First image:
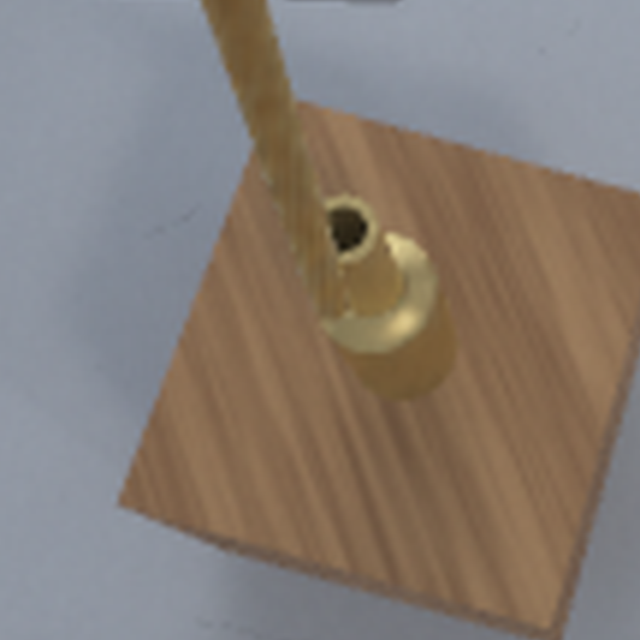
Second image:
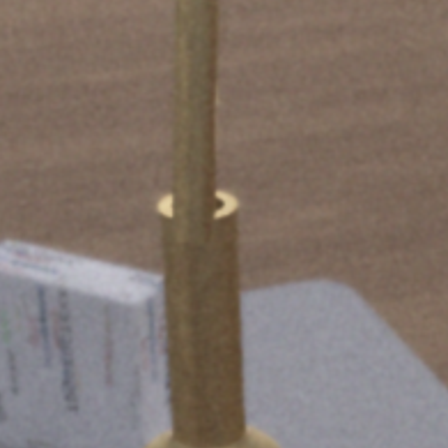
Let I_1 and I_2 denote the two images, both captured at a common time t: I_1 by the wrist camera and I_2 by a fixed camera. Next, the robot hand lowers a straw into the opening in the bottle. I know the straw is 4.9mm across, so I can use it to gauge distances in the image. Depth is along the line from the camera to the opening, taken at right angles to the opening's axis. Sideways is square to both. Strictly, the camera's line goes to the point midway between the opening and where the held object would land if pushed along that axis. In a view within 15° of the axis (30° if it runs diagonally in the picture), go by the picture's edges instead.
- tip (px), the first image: (331, 302)
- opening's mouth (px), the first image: (343, 229)
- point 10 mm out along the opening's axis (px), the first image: (332, 208)
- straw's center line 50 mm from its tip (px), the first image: (291, 178)
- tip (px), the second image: (193, 235)
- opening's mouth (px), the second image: (197, 204)
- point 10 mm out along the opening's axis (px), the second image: (193, 125)
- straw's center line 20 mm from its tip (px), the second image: (196, 65)
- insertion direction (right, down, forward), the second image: [0.00, 0.88, 0.47]
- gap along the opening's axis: 0.3 mm
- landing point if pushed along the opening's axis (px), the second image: (193, 238)
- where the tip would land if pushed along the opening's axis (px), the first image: (331, 303)
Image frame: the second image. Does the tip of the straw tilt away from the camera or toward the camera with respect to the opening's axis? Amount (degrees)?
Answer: toward, 2°
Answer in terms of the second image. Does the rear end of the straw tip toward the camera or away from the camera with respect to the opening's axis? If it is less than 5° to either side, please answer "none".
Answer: none
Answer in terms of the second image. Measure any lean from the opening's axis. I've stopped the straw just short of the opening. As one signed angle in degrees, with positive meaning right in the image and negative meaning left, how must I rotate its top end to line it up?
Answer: -4°
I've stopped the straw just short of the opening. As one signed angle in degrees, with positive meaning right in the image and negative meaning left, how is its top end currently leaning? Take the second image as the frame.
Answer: 4°
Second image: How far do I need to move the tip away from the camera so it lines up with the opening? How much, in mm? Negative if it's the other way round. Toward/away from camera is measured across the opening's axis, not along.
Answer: 10.0
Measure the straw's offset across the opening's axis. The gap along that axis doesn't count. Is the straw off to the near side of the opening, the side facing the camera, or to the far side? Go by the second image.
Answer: near
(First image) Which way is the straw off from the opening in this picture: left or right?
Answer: left
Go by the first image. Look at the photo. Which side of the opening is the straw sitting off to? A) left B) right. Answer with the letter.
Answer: A
